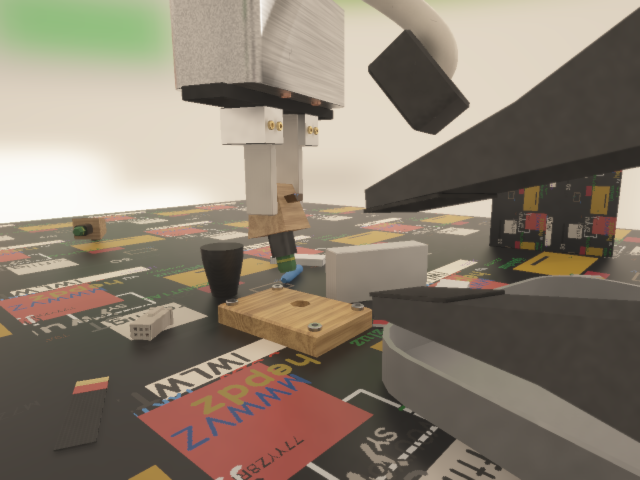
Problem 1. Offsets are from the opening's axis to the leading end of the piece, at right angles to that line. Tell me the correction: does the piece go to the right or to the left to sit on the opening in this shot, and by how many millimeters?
To the right, 6.2 millimeters

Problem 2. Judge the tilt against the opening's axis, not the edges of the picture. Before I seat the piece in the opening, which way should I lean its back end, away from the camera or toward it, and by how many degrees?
Toward the camera, by 12 degrees.

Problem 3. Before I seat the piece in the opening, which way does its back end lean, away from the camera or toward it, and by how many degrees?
Away from the camera, by 12 degrees.

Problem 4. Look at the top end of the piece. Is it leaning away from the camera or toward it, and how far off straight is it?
Away from the camera, 12 degrees

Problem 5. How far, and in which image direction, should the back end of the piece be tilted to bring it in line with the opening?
10° to the right

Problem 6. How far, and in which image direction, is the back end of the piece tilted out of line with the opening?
10° to the left
